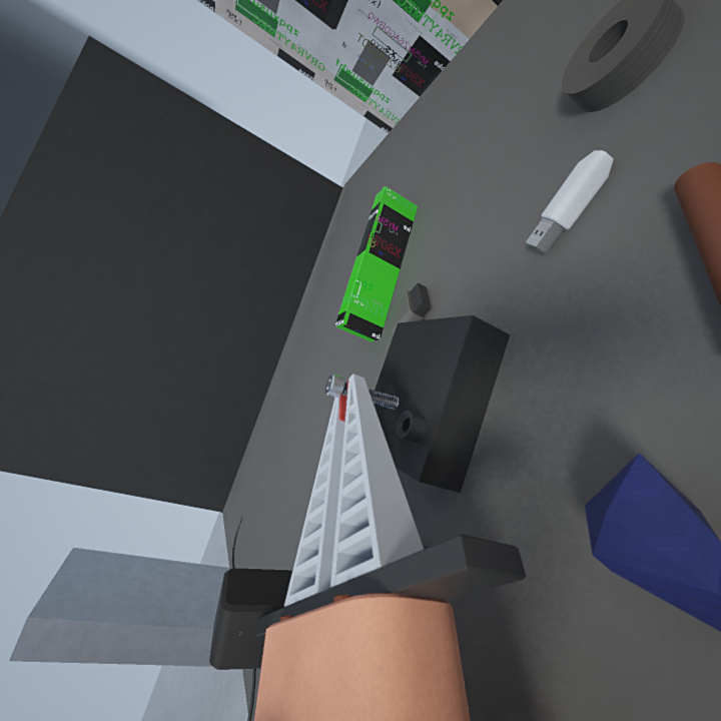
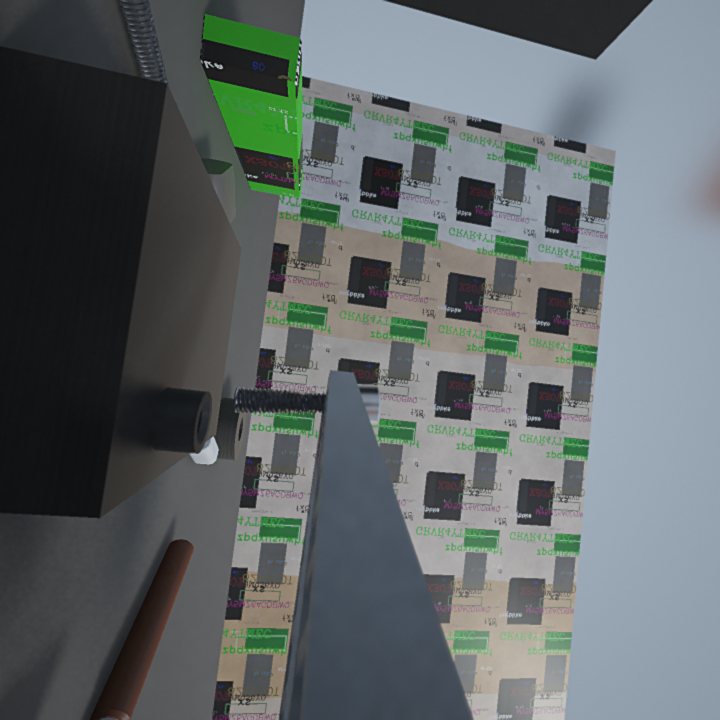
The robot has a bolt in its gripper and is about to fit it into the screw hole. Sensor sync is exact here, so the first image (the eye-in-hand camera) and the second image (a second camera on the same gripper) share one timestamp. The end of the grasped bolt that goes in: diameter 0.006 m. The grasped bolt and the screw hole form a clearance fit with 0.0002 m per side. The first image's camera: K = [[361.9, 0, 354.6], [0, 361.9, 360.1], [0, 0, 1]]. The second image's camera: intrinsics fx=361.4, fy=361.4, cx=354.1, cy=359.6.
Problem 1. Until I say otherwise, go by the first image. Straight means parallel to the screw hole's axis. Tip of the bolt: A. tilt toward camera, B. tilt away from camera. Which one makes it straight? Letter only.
B

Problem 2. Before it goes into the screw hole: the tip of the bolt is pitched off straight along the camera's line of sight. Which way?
Toward the lens

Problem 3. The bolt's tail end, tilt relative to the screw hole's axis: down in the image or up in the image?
down

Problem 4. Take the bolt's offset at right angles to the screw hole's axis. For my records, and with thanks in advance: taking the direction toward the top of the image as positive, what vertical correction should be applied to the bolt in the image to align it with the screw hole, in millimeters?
-7.5 mm

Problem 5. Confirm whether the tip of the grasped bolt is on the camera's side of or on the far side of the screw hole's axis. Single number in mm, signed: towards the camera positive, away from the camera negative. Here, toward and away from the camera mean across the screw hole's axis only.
-4.5

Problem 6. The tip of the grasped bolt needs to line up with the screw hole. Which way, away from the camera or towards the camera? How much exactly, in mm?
4.5 mm towards
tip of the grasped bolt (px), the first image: (395, 403)
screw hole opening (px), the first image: (404, 424)
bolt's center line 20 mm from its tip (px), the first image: (355, 391)
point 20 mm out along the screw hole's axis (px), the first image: (365, 411)
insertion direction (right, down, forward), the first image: [0.86, 0.34, 0.37]
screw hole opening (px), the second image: (203, 422)
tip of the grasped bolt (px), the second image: (236, 399)
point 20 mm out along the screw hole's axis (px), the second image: (302, 431)
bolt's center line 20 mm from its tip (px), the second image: (325, 402)
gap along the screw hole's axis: 4.7 mm
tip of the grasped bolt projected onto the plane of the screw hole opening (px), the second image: (215, 397)
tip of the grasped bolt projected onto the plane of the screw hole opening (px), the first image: (404, 406)

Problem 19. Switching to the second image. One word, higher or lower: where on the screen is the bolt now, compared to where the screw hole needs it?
higher

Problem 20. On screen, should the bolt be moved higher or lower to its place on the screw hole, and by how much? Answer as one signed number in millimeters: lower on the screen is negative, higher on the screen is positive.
-5.4 mm
